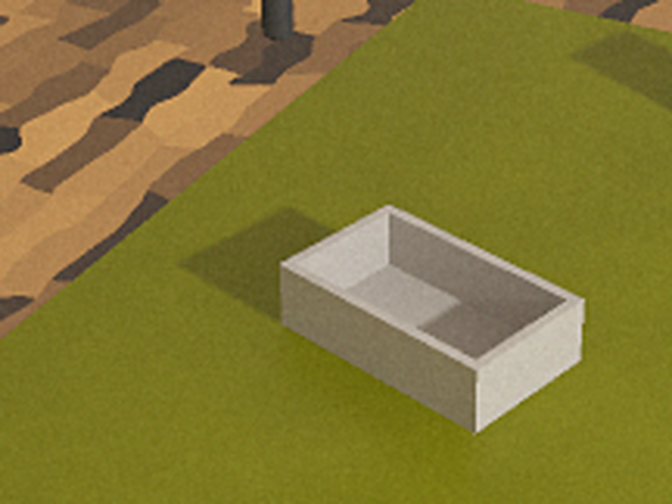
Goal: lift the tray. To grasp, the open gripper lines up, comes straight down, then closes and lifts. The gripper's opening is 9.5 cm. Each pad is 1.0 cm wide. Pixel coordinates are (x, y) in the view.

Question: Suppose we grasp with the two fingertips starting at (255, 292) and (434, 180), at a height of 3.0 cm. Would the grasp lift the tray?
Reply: No
